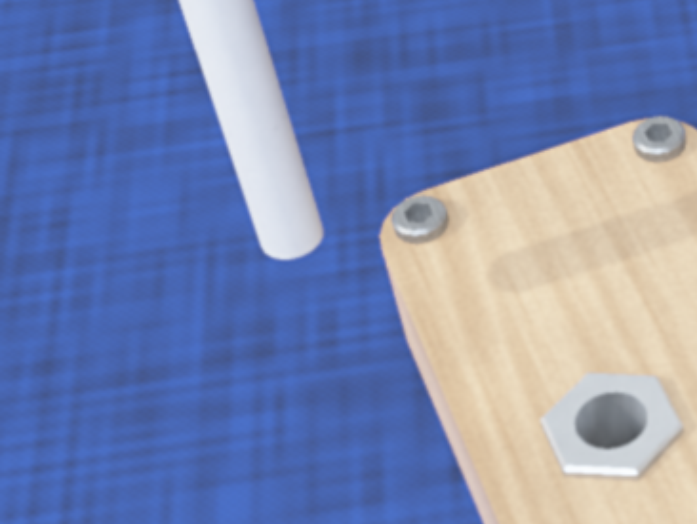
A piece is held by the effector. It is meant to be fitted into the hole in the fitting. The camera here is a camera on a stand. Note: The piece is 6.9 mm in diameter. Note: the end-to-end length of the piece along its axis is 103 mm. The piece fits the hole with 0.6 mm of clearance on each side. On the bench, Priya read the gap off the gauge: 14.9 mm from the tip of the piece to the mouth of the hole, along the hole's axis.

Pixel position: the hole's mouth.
(611, 420)
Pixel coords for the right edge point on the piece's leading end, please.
(322, 229)
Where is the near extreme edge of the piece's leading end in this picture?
(296, 257)
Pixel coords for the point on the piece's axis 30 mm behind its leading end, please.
(227, 33)
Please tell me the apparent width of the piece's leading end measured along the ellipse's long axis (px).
63 px
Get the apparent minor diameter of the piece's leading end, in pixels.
42 px
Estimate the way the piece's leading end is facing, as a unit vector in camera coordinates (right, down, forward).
[0.03, 0.72, 0.70]
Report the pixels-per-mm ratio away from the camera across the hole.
6.9
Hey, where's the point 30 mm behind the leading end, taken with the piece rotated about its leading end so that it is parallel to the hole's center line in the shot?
(228, 35)
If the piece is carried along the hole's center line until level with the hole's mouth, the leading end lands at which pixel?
(319, 324)
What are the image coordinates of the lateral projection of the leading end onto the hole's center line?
(594, 332)
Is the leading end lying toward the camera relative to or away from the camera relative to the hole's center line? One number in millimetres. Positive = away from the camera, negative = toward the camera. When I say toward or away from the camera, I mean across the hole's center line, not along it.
25.5
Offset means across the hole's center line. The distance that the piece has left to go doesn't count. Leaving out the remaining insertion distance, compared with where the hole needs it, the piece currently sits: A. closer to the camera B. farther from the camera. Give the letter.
B
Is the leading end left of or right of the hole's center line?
Left
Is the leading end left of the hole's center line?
Yes
